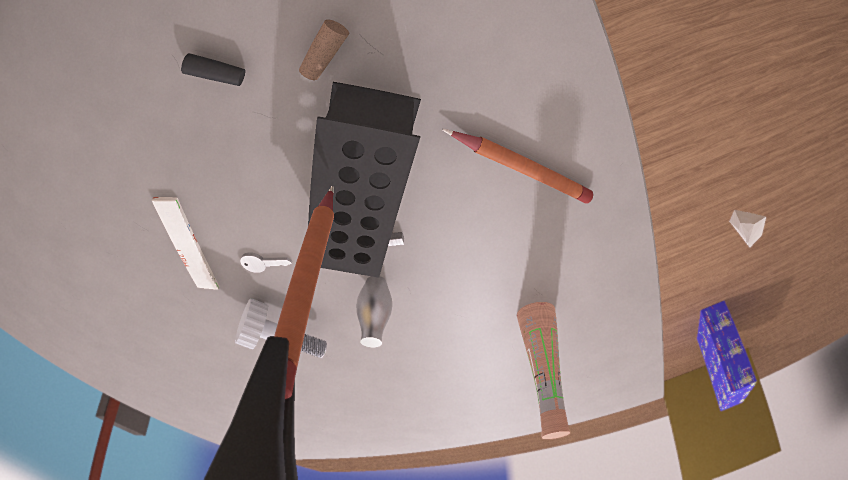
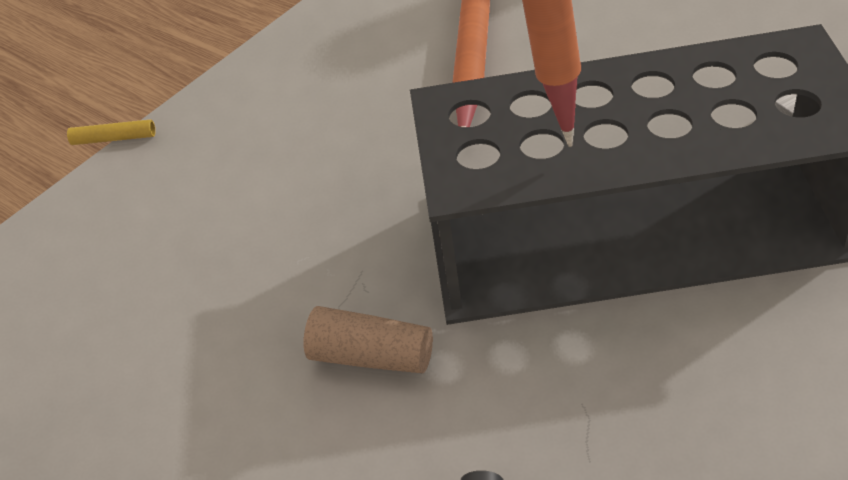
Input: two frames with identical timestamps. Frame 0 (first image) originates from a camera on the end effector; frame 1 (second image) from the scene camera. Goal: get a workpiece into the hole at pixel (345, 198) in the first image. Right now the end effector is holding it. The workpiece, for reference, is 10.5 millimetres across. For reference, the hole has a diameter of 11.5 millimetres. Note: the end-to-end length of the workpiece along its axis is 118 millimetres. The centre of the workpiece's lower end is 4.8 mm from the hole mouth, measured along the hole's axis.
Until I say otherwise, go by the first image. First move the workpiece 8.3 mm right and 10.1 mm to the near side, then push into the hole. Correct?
Not yet. That move goes the wrong way. Swing the workpiece's back end 6° to the far side, pivoting on its leading end. Move the workpiece 8.3 mm right and 10.1 mm to the far side. Then push it straight in.
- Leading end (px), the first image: [332, 186]
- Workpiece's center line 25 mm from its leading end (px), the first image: [323, 215]
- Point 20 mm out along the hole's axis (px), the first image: [339, 223]
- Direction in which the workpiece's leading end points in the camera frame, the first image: [0.00, -0.66, 0.75]
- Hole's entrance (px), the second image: [605, 133]
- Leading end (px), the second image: [570, 145]
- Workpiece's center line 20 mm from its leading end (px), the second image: [560, 84]
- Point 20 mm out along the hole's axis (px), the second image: [606, 71]
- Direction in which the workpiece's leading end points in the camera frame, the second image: [0.22, 0.65, 0.73]
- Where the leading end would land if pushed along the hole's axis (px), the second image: [570, 159]
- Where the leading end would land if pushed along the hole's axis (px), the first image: [333, 181]
